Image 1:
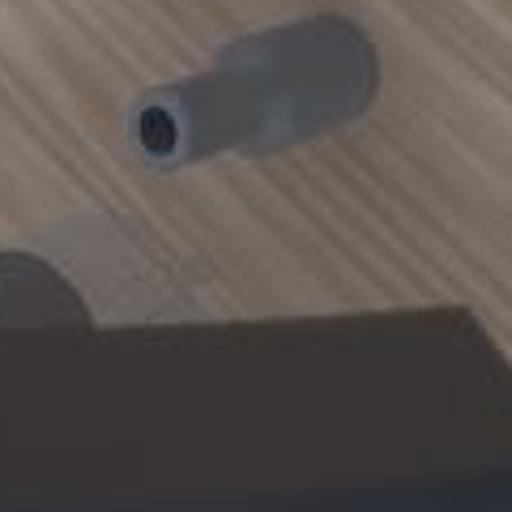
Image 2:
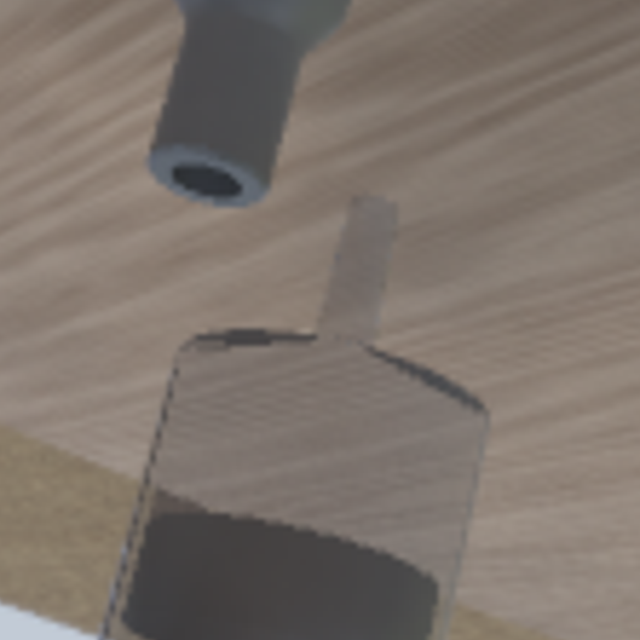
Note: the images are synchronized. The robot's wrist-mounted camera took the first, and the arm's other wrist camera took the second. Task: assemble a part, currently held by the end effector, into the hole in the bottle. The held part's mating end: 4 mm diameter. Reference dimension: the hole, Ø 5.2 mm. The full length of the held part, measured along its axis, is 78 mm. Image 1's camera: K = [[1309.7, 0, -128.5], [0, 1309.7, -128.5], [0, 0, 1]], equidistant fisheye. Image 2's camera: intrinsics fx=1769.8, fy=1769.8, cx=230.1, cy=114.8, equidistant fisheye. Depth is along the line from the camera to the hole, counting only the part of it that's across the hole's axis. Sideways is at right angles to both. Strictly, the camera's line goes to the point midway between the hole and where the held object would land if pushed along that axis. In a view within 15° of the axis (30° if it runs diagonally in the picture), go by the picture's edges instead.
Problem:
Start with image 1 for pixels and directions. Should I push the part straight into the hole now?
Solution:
No. Shift the part 15 mm up in the image and 2 mm away from the camera. Then guide it straight in.
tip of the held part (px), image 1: (205, 269)
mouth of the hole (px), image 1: (157, 131)
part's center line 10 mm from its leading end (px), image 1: (137, 300)
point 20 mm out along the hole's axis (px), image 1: (15, 179)
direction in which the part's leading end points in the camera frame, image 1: [0.79, -0.08, 0.61]
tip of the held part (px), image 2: (375, 205)
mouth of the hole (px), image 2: (206, 181)
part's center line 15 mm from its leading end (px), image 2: (325, 423)
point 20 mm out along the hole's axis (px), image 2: (133, 448)
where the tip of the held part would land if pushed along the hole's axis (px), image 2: (384, 165)
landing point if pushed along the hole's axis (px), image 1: (223, 260)
